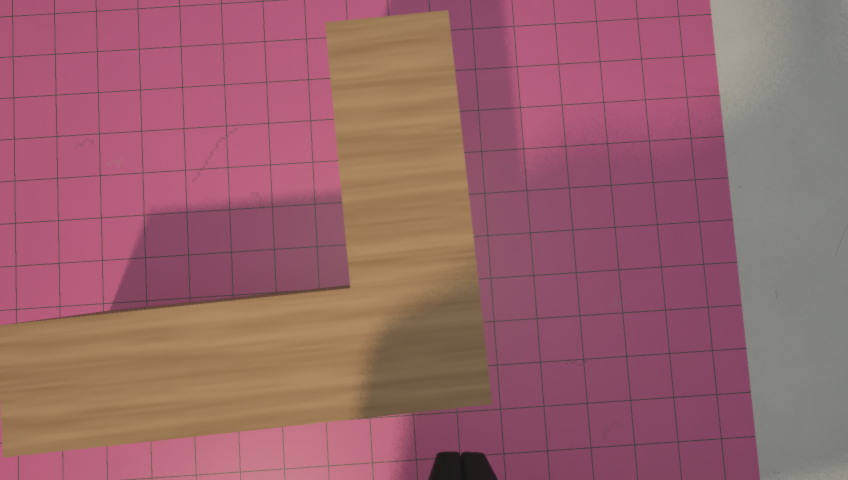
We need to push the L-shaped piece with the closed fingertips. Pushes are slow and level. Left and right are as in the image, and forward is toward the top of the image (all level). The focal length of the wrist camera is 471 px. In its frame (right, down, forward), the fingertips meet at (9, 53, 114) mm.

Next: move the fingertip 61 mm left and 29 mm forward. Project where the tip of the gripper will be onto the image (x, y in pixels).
(212, 337)

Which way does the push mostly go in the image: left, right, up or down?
left

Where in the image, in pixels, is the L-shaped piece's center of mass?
(320, 281)

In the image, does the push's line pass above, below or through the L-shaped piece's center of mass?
Below it

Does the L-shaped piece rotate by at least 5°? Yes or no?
Yes
